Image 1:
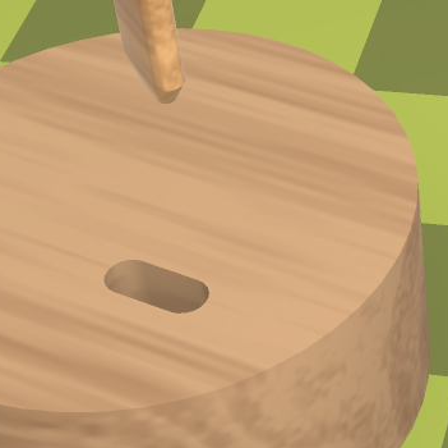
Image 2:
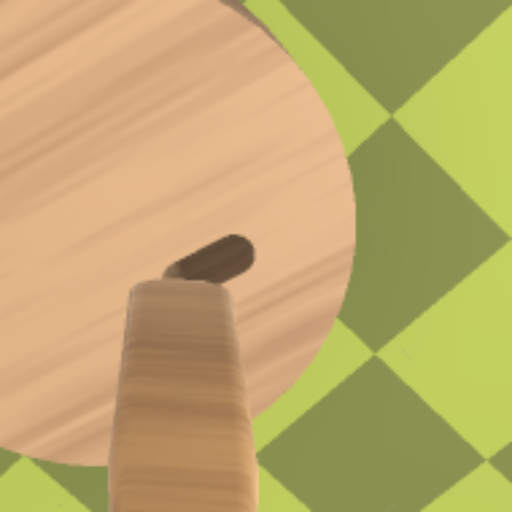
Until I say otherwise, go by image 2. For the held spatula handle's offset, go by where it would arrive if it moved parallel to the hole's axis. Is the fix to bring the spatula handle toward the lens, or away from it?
Away from the lens, 8.1 mm.
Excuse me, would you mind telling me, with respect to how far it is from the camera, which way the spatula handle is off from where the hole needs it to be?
Too near the camera
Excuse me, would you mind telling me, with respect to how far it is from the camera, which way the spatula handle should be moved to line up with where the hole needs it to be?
Farther from the camera
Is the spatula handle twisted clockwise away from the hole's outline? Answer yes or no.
Yes
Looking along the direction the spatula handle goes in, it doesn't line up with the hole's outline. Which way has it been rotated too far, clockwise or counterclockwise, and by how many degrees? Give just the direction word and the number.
clockwise 32
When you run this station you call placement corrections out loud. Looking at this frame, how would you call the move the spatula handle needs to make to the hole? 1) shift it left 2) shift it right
2
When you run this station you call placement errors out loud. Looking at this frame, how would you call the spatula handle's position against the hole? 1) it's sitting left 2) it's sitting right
1
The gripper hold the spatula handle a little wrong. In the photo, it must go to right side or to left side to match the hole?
Right side
